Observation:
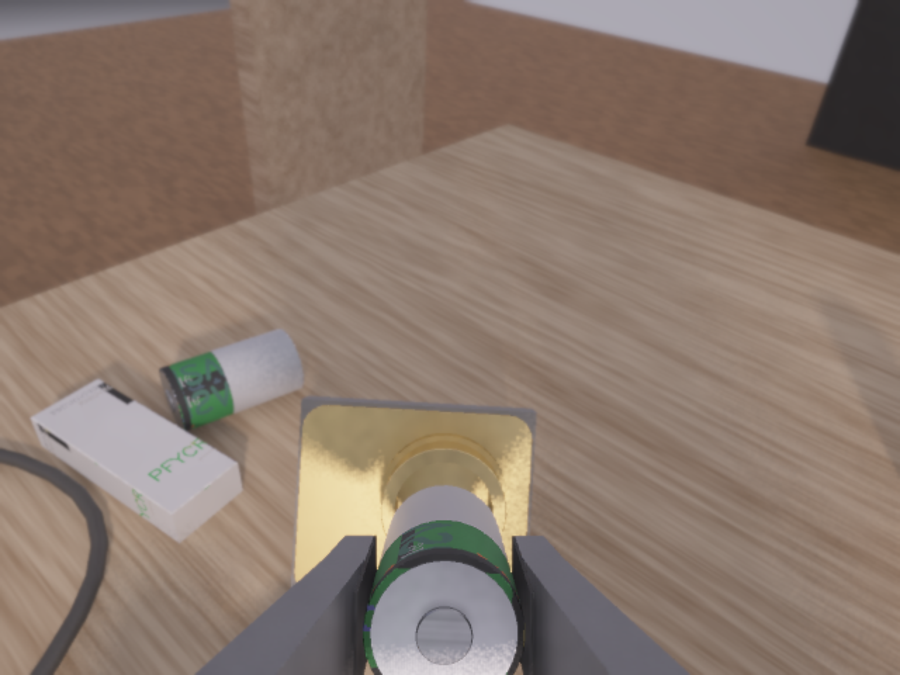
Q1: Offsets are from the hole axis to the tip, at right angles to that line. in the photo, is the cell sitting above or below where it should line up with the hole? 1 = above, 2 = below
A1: 1
